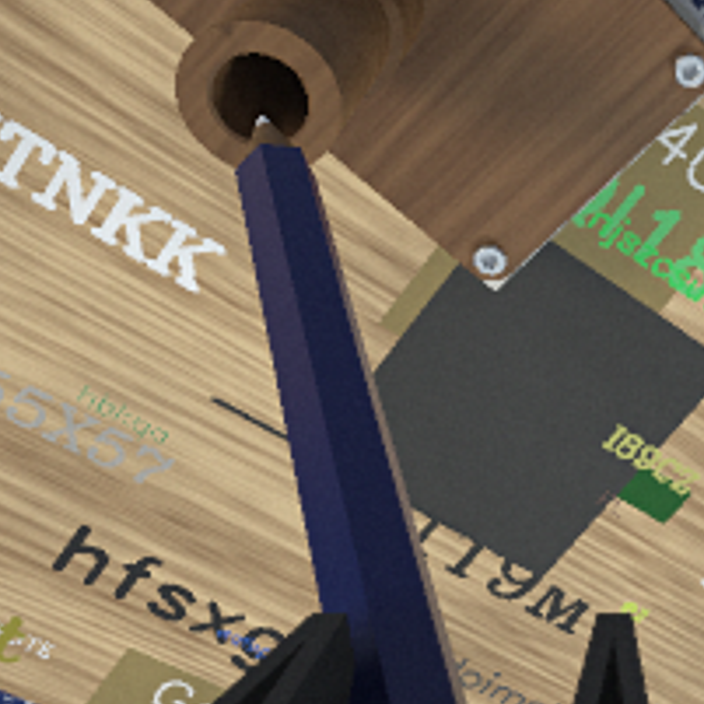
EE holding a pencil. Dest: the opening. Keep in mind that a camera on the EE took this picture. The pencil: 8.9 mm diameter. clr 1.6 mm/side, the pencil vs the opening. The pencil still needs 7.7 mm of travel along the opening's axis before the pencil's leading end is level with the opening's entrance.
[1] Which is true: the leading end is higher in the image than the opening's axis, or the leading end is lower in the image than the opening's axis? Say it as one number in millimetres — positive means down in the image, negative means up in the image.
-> 0.4

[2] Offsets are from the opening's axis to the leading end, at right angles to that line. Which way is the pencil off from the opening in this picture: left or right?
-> right

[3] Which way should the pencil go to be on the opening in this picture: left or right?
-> left

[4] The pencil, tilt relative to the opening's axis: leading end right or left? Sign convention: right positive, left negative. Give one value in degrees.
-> -17

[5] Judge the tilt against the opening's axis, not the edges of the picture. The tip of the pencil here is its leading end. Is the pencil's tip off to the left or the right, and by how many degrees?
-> The left, 17°

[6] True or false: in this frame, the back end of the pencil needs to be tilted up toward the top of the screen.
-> True

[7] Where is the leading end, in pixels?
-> (262, 118)

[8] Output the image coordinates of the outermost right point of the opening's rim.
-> (307, 98)

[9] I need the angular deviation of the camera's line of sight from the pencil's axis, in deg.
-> 28°

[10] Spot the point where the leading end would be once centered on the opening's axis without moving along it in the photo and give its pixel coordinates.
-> (244, 116)

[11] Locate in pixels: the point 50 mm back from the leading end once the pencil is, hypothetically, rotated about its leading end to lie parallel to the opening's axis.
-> (118, 279)
